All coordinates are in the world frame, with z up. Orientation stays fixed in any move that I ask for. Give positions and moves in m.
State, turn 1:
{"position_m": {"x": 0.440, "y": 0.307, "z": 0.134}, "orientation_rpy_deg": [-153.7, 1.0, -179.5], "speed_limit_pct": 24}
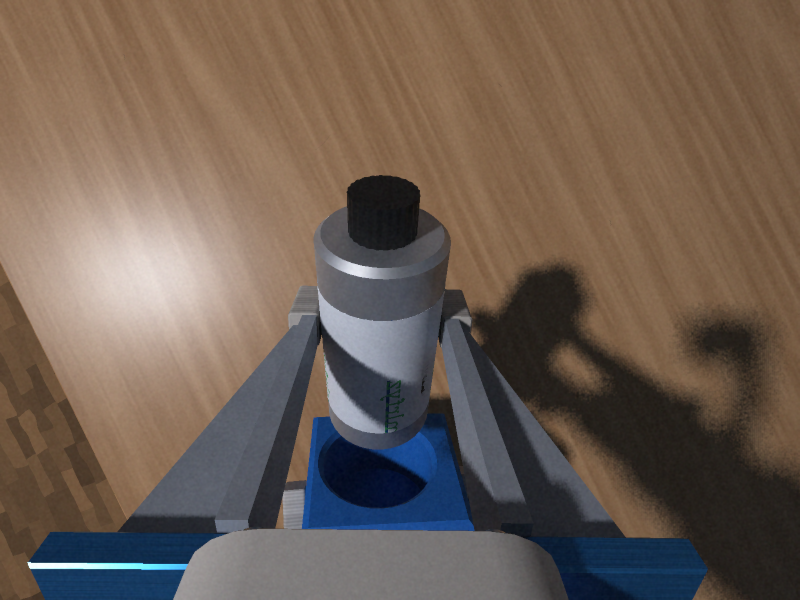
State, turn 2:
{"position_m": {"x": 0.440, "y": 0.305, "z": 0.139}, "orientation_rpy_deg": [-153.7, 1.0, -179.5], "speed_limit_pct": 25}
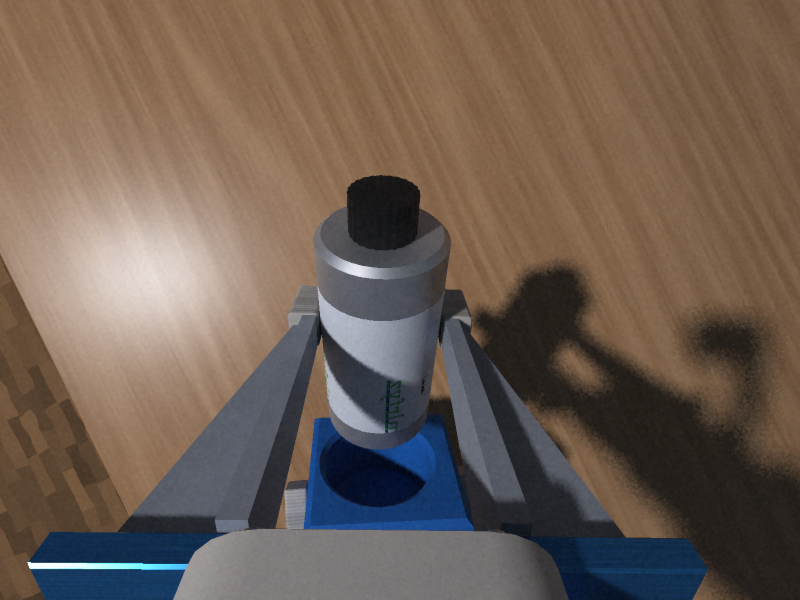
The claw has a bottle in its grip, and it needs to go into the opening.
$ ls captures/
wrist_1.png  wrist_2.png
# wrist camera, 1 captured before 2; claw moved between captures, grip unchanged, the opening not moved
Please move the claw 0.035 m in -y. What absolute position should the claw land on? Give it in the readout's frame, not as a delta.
{"x": 0.440, "y": 0.270, "z": 0.139}
